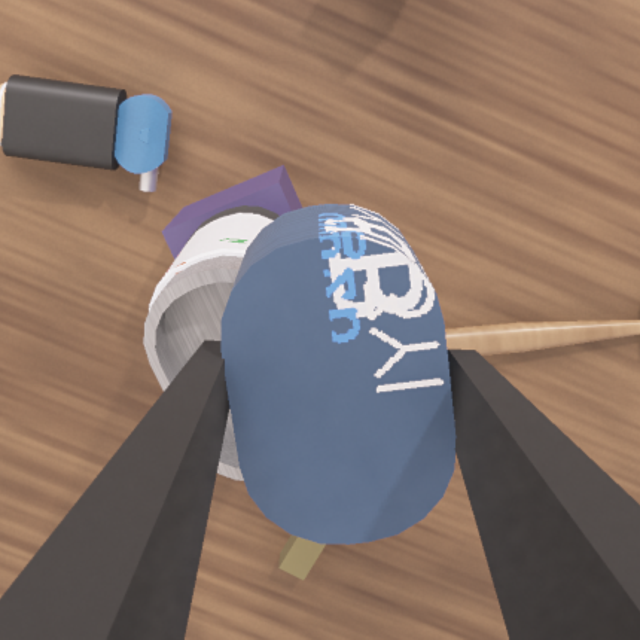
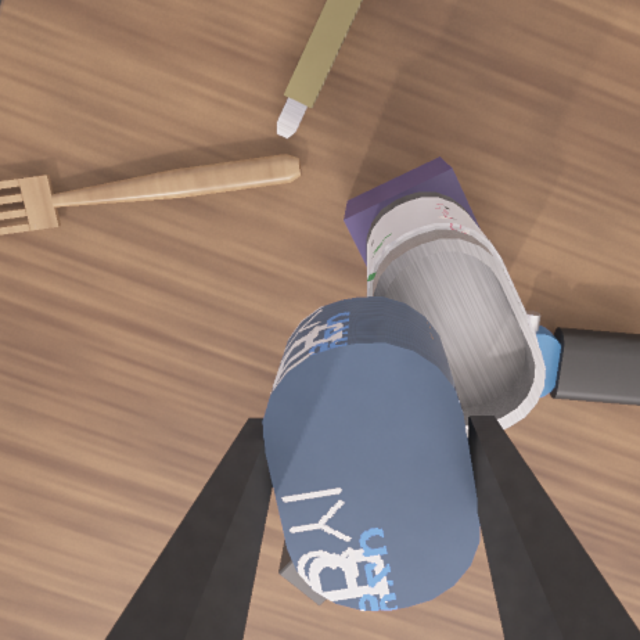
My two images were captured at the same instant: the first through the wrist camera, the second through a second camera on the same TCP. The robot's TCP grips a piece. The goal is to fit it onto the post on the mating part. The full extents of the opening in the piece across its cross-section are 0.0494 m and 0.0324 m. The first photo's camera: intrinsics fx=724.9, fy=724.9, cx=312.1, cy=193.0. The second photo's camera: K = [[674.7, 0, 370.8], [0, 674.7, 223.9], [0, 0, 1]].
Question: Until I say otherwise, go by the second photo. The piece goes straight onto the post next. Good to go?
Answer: No. Turn the piece 16° counterclockwise, as seen from its back end. Move the piece 21.5 mm right and 9.7 mm closer to the camera. Then guide it straight on.

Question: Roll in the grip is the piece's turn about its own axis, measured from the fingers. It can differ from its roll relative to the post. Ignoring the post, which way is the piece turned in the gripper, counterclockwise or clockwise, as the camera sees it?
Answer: It's turned counterclockwise in the gripper.
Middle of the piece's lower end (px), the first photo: (334, 335)
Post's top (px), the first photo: (236, 377)
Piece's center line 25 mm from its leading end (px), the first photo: (339, 392)
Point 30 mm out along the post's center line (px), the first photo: (218, 453)
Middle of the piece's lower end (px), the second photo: (372, 412)
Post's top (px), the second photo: (459, 341)
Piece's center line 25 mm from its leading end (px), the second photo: (373, 477)
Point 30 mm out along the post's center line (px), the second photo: (482, 402)
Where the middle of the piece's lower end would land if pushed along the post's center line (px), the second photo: (372, 396)
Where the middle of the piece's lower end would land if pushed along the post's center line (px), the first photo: (333, 321)

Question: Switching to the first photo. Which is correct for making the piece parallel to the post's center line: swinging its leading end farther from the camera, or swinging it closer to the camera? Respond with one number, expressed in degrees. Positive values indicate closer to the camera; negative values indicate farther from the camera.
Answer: 0
